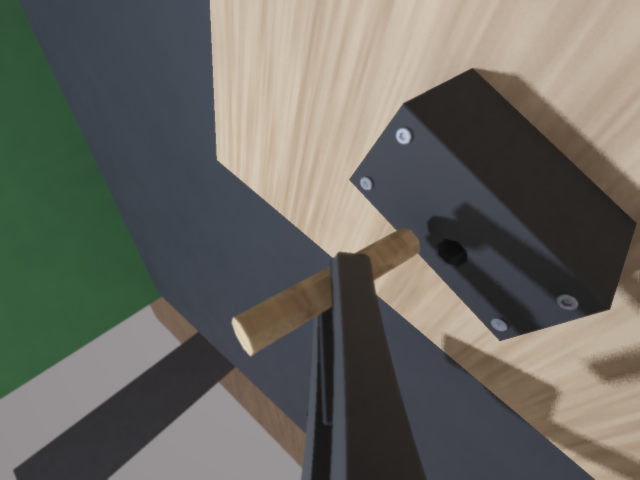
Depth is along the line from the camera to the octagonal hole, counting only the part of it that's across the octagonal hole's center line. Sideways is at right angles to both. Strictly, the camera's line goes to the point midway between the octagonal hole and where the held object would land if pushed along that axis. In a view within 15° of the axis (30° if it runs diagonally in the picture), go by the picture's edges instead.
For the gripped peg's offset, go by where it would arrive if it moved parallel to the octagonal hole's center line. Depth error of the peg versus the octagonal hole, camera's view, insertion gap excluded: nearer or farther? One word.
nearer
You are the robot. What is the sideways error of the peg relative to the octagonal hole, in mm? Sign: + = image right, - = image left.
-10.4 mm
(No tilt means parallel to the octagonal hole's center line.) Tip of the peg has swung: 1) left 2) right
2
